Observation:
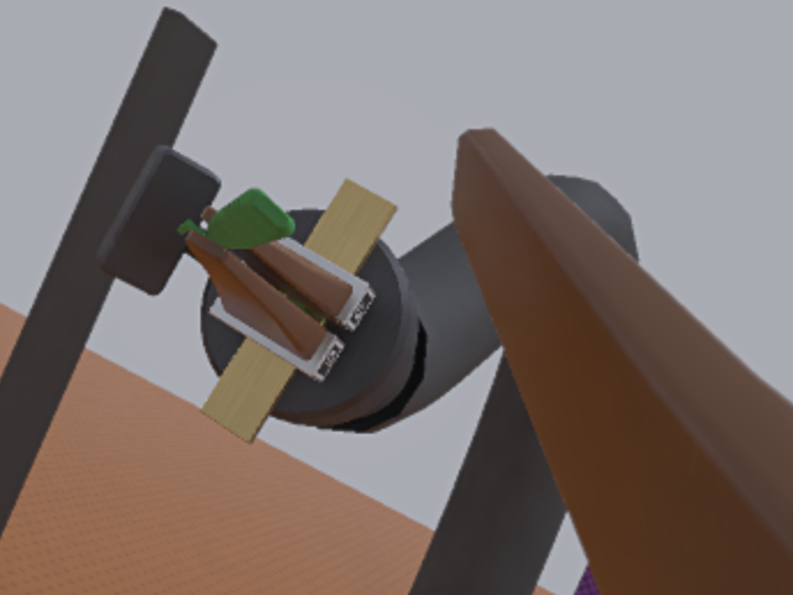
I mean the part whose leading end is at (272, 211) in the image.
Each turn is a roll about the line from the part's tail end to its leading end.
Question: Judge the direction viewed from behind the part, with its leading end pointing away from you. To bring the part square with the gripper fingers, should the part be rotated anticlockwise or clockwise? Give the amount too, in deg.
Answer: clockwise, 10°
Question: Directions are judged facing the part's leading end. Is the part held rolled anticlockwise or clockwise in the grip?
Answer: clockwise
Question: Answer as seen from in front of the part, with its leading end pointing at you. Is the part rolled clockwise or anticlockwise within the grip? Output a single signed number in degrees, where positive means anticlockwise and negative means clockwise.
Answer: -10
